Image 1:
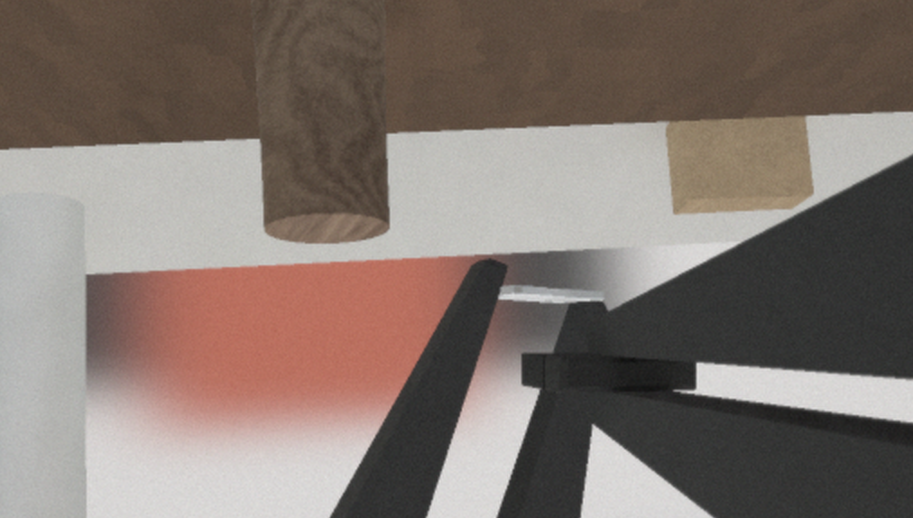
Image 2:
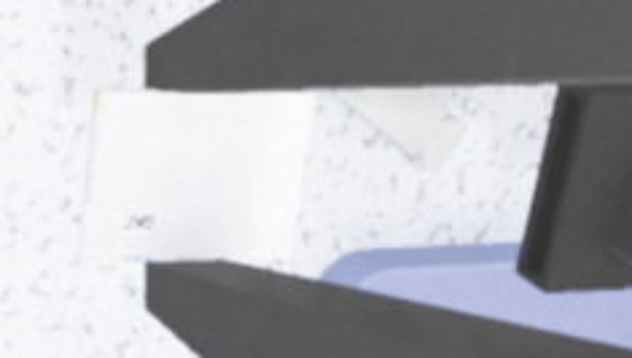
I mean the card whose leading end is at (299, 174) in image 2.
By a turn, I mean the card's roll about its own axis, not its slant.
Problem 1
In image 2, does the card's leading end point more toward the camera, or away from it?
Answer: away
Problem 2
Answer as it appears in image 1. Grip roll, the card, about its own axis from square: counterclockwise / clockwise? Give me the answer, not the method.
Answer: counterclockwise
